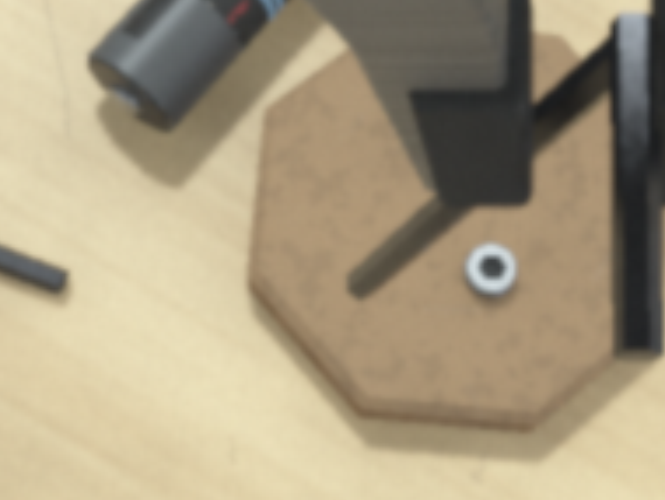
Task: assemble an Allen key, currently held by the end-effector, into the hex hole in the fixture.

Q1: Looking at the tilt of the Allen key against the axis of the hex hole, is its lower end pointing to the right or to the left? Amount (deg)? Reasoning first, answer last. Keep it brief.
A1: Lower end at (359, 285)
50 mm back along its center line: (539, 127)
If it were straight, that would be at (401, 119)
The difference has a component of 130.6 px to the right
At about 12.32 px/mm, that's 130.6 / 12.32 = 10.6 mm
Its back end leans asin(10.6 / 50) = 12° that way, so its lower end points to the left
Answer: Left, 12 degrees

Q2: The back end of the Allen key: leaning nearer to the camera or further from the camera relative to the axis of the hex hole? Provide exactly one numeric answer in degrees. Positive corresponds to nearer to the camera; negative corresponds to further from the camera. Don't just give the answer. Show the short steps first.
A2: Lower end at (359, 285)
50 mm back along its center line: (539, 127)
If it were straight, that would be at (401, 119)
The difference has a component of 52.0 px further from the camera
At about 11.33 px/mm, that's 52.0 / 11.33 = 4.6 mm
Its back end leans asin(4.6 / 50) = 5° that way, so its lower end points nearer to the camera
Answer: -5

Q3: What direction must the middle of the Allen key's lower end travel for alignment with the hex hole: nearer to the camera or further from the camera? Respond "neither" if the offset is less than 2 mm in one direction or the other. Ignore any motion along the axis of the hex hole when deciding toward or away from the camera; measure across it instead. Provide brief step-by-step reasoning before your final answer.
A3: Lower end at (359, 285), hex hole at (492, 267)
Gap along the axis ≈ 27.5 mm
Pushed straight in, it lands at (344, 343)
Its miss has a component of 125.6 px nearer to the camera
Scale that way ≈ 7.47 px/mm
Offset = 125.6 / 7.47 = 16.8 mm
Answer: Further

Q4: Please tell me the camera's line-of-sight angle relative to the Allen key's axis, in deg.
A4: 23 degrees

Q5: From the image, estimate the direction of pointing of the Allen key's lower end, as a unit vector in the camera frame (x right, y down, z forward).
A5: [-0.43, 0.23, 0.88]

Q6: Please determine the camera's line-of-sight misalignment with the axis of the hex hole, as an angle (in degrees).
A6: 18 degrees

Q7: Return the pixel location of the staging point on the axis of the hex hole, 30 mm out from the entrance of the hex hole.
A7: (531, 193)

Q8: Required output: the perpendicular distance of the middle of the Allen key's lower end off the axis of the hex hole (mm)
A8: 21.8 mm

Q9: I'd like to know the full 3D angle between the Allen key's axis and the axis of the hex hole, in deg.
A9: 13 degrees
